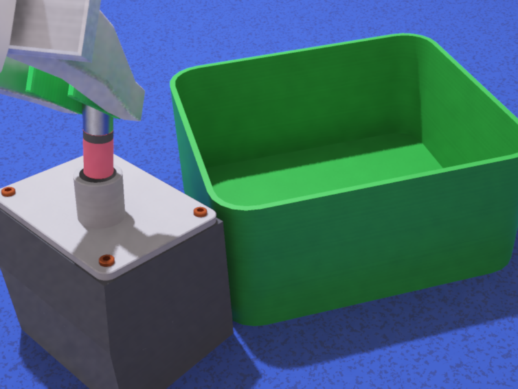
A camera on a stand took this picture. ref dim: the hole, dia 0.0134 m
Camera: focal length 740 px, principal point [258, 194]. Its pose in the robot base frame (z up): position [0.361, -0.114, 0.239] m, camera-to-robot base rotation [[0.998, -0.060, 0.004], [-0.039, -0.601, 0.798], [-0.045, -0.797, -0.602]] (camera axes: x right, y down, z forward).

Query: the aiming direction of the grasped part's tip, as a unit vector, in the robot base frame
[-0.15, -0.09, -0.98]
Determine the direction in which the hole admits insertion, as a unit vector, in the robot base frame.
[-0.09, -0.09, -0.99]
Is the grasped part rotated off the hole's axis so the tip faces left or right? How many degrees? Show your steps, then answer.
Tip at [98, 172]
20 mm back along its center line: [98, 122]
If it were straight, that would be at [94, 121]
The difference has a component of 3.8 px right
At about 2.97 px/mm, that's 3.8 / 2.97 = 1.3 mm
Its back end leans asin(1.3 / 20) = 4° that way, so its tip points left
Final answer: 4° left
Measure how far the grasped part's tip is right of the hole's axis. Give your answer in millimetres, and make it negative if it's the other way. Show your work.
Tip at [98, 172], hole at [97, 173]
Gap along the axis ≈ 0.5 mm
Pushed straight in, it lands at [98, 173]
Its miss has a component of 0.7 px right
Scale that way ≈ 2.85 px/mm
Offset = 0.7 / 2.85 = 0.2 mm
Final answer: 0.2
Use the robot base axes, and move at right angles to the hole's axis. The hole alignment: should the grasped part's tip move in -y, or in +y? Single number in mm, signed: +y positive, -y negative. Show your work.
Move right ≈ -0.3 mm, along [0.98, 0.18, -0.10]
Move away from the camera ≈ 0.1 mm, along [-0.19, 0.98, -0.07]
y: -0.3 × 0.18 + 0.1 × 0.98 = 0.0 mm
Final answer: 0.0
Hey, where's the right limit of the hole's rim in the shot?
[116, 171]
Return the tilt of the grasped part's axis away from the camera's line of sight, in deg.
59
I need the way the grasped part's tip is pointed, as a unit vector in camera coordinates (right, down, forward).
[-0.11, 0.85, 0.52]
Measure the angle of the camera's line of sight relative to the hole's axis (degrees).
60
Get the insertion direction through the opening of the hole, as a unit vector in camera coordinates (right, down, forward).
[-0.04, 0.85, 0.53]
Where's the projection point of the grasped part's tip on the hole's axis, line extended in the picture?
[97, 172]
